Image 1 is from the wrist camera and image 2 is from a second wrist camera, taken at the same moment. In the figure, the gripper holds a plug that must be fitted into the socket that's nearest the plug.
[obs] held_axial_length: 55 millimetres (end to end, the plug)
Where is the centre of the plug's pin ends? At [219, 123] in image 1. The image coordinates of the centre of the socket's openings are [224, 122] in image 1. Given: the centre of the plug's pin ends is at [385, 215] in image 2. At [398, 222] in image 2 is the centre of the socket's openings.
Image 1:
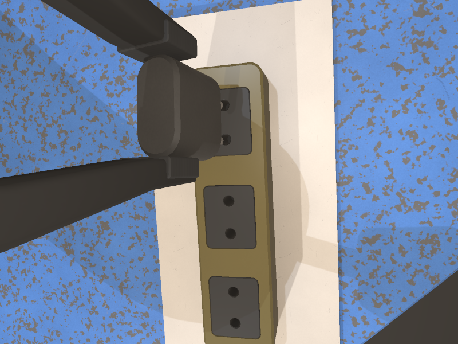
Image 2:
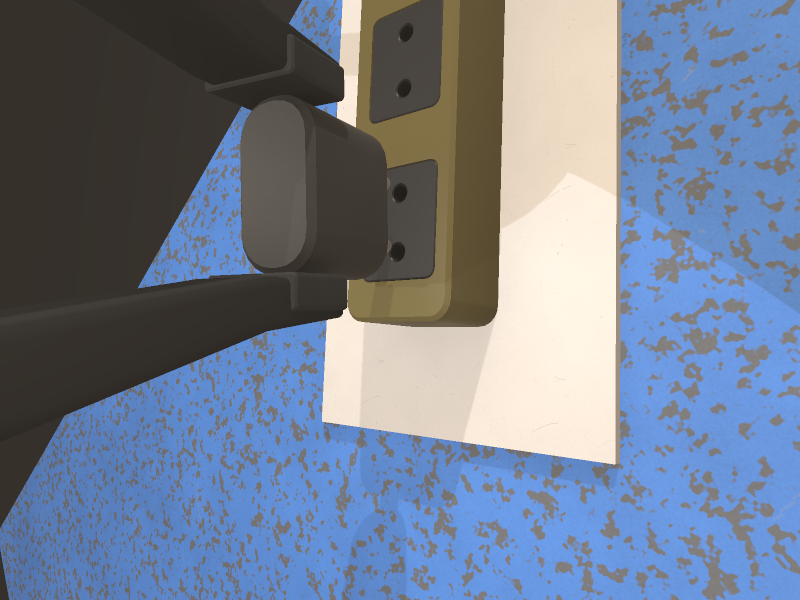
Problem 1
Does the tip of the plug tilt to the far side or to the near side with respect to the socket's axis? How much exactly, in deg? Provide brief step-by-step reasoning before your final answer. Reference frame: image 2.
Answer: If it were straight, the plug would be seen about 43° from end-on
It's seen about 29° from end-on
Its back end leans 43 - 29 = 14° to the near side, so its tip points to the far side
Final answer: 14 degrees to the far side
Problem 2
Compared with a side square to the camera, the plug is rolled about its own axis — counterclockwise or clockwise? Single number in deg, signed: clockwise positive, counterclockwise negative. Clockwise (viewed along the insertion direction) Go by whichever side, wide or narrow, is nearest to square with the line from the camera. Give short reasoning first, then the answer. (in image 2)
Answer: Across its tip, its midline runs from [384, 177] to [386, 252]
Square to the camera, that would run from [395, 178] to [375, 251]
So it's rolled about 18° counterclockwise
Final answer: -18
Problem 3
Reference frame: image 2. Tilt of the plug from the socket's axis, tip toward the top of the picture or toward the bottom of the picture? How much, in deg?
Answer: 1 degree up
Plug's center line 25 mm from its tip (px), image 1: [195, 116]
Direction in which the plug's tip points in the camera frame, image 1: [0.44, 0.00, 0.90]
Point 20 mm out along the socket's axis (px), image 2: [354, 209]
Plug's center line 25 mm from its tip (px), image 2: [342, 203]
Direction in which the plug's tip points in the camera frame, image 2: [0.44, 0.00, 0.90]
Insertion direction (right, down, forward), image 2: [0.64, 0.10, 0.76]
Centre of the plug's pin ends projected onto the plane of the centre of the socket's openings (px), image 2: [400, 219]
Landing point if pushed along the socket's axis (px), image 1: [223, 123]
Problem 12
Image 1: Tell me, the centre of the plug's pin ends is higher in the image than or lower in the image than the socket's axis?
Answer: Lower
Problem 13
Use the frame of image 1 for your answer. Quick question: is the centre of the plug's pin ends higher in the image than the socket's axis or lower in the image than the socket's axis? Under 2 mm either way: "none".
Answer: none
